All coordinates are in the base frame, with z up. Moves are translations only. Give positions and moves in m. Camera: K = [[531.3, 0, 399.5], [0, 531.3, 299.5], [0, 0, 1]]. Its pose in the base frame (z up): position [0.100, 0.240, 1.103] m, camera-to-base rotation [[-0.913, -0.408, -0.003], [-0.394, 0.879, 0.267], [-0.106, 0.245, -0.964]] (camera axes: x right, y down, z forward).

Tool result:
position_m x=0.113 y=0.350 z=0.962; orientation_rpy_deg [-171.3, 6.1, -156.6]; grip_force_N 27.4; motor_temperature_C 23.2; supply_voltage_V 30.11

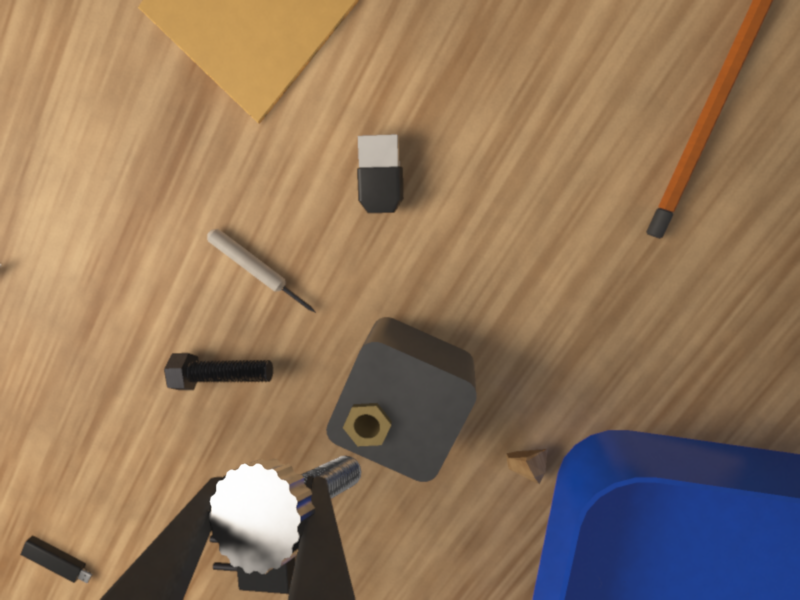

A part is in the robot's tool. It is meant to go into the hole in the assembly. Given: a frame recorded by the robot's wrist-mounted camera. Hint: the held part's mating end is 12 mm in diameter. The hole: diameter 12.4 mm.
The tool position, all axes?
x=0.113 y=0.350 z=0.962
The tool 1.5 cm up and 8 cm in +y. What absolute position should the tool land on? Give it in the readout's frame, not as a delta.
x=0.113 y=0.430 z=0.977
